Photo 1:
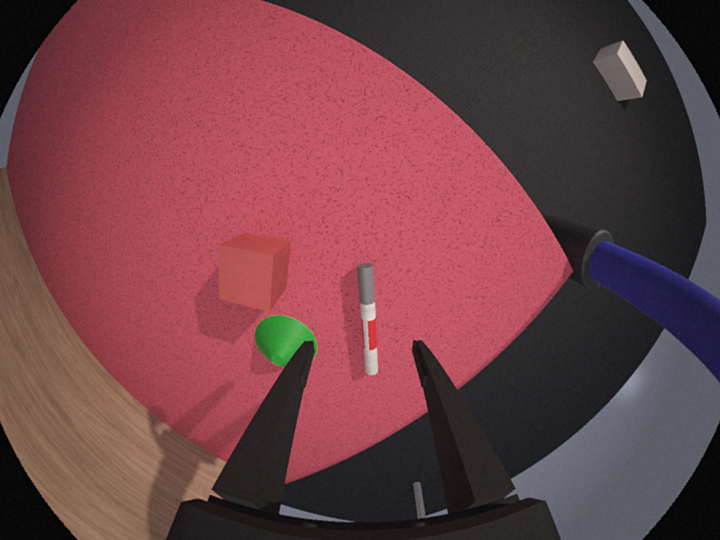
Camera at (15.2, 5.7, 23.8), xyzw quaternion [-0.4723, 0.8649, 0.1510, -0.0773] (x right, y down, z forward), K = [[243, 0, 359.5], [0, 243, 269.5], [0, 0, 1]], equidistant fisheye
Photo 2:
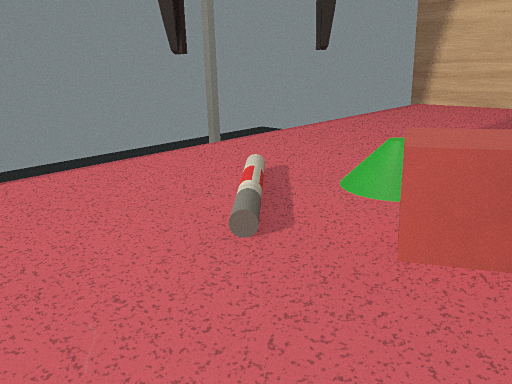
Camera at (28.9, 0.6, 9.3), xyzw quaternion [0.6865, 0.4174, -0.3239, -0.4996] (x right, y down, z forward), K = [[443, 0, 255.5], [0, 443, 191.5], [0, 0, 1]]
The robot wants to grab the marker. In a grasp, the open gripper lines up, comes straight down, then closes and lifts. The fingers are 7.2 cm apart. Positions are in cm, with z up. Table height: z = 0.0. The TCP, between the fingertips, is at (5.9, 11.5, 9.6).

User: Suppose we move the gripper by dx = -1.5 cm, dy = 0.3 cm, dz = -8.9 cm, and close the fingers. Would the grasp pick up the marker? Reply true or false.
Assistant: true
